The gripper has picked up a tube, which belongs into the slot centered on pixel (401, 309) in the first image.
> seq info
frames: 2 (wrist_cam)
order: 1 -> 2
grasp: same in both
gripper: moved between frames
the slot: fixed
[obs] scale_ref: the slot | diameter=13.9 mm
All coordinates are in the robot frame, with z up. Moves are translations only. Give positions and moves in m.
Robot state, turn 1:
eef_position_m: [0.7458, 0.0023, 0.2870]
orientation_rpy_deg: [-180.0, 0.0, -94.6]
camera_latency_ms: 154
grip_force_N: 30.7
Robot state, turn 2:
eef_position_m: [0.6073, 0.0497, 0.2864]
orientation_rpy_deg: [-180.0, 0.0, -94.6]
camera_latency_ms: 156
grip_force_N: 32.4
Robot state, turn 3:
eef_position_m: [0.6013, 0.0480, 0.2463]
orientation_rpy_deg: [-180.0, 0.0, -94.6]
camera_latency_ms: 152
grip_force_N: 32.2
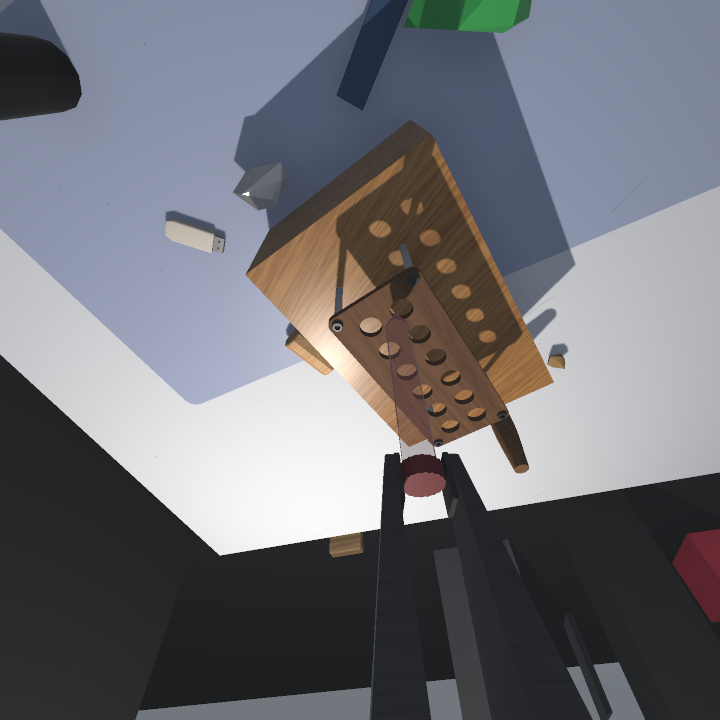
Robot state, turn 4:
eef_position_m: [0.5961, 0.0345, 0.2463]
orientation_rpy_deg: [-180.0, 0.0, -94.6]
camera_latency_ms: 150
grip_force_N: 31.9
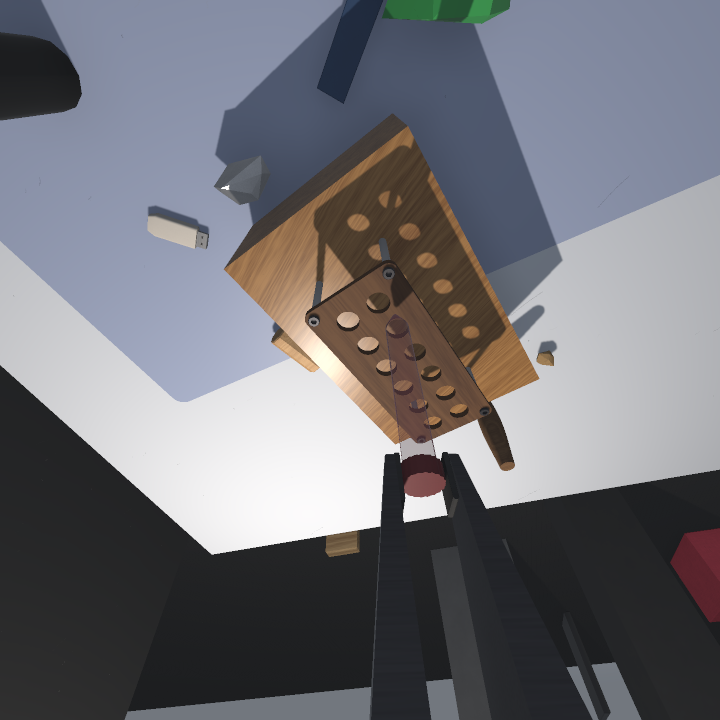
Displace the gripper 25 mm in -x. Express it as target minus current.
[-0.0250, 0.0000, 0.0000]
